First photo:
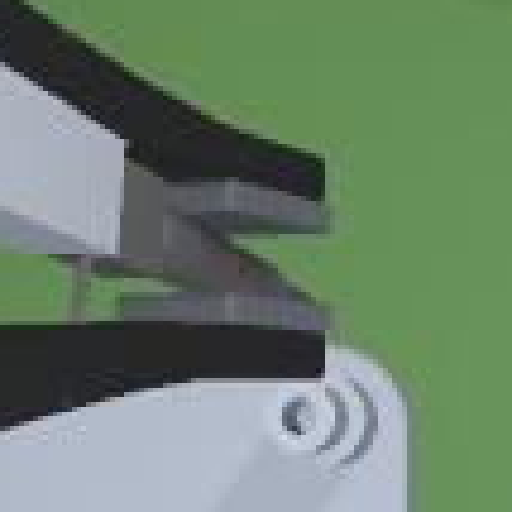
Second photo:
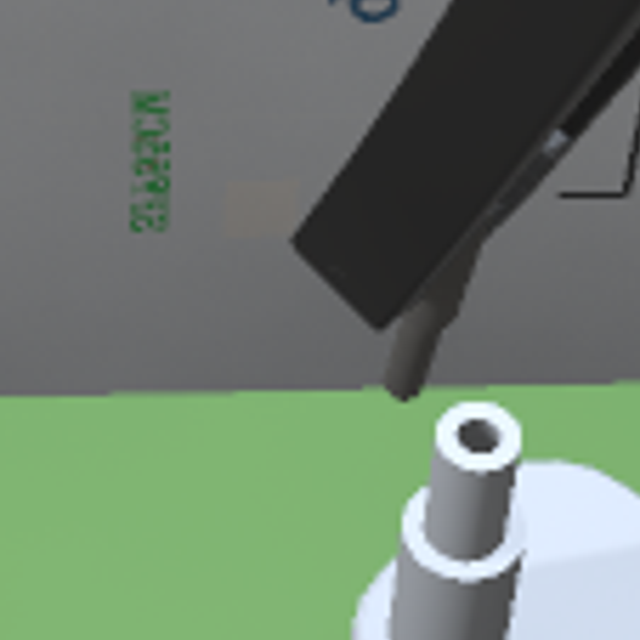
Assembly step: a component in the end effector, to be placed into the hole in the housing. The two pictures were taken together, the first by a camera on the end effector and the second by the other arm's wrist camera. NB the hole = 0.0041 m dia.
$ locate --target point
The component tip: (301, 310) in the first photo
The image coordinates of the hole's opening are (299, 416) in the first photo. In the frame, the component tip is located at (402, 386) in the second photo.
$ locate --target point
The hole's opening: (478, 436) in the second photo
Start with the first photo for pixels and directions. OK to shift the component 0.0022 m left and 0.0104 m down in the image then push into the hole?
No. Swing the component's back end 8° right and 3° down in the image, pivoting on its tip. Then make that move, and guide it straight in.

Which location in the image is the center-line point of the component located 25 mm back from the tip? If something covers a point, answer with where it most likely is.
(222, 272)

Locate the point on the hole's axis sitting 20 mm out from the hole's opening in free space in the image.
(273, 412)

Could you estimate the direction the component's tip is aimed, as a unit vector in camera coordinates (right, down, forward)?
[0.14, 0.07, 0.99]

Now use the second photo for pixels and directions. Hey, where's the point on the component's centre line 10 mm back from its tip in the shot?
(420, 328)

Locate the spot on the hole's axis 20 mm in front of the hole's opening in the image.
(500, 301)

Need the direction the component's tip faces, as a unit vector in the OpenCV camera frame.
[-0.10, 0.45, 0.89]

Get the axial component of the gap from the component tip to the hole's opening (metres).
0.0161

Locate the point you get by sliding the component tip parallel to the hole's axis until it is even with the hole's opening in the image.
(389, 491)

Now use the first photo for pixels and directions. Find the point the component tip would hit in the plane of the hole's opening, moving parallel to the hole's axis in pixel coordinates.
(319, 323)
